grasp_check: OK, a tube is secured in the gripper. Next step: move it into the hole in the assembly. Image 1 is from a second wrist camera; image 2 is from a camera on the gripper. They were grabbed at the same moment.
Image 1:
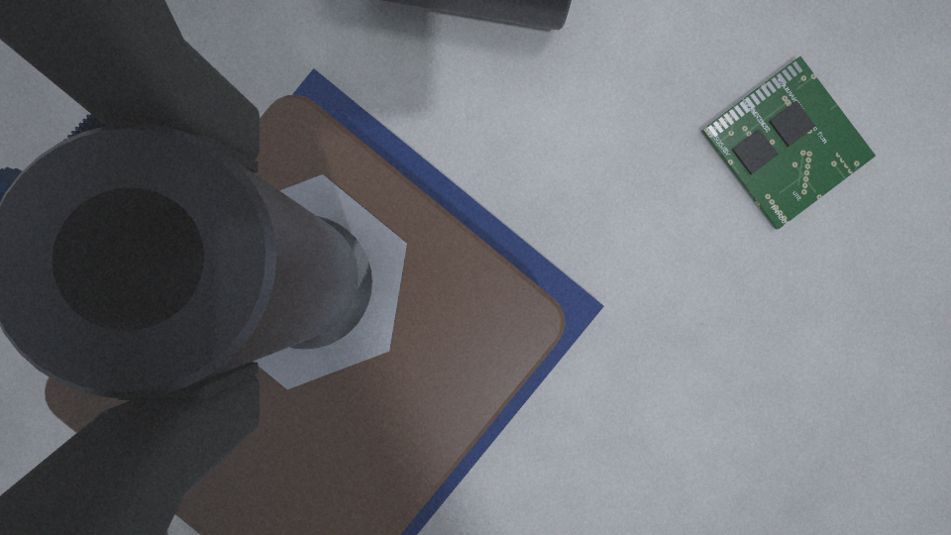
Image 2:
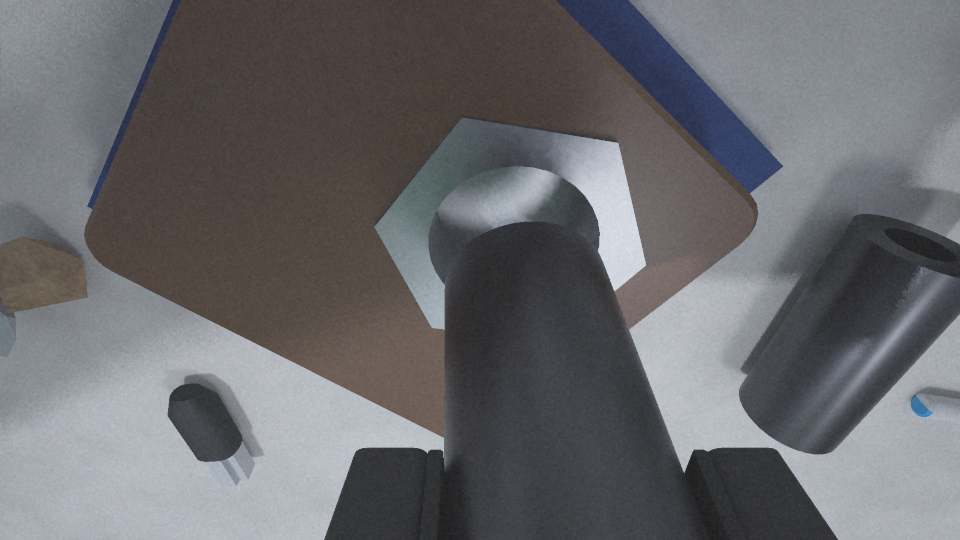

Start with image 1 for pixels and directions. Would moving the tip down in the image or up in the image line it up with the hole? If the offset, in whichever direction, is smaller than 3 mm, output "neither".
neither
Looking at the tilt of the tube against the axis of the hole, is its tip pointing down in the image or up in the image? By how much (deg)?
3° down
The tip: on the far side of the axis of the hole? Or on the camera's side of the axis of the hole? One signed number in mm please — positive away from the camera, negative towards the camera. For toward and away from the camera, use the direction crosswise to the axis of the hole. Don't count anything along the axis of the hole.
-1.5
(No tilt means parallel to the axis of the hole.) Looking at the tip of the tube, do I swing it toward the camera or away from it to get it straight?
Toward
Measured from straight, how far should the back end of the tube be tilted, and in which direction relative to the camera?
5°, away from the camera
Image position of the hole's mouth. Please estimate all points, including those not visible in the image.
[305, 282]
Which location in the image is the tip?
[293, 277]
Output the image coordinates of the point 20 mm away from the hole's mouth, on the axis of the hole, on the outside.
[271, 284]
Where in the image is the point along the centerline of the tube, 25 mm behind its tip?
[253, 272]
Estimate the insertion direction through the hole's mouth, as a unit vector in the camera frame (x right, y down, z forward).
[0.00, 0.00, 1.00]
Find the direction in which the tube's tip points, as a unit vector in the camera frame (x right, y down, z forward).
[-0.09, 0.05, 0.99]
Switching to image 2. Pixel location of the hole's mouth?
[513, 246]
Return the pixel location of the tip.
[524, 287]
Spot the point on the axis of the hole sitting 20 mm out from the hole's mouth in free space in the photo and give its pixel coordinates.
[520, 312]
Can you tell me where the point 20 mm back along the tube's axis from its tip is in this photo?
[541, 379]
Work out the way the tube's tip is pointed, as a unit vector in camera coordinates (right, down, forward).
[-0.05, -0.64, 0.77]
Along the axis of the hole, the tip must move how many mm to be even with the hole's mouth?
11.5 mm
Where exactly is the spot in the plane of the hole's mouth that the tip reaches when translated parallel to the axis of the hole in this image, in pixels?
[520, 252]
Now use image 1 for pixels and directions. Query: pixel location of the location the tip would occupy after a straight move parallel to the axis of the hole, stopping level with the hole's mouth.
[310, 276]
